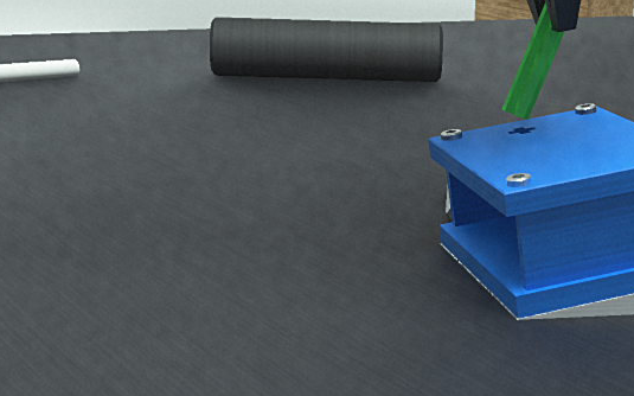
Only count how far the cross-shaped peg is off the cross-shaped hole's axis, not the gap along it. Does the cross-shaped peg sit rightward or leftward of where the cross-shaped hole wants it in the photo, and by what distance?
Leftward, 2 mm

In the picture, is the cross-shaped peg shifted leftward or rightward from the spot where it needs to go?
It's shifted leftward.

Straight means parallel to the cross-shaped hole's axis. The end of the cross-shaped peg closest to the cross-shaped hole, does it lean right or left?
It leans left.

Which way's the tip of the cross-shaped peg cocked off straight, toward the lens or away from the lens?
Toward
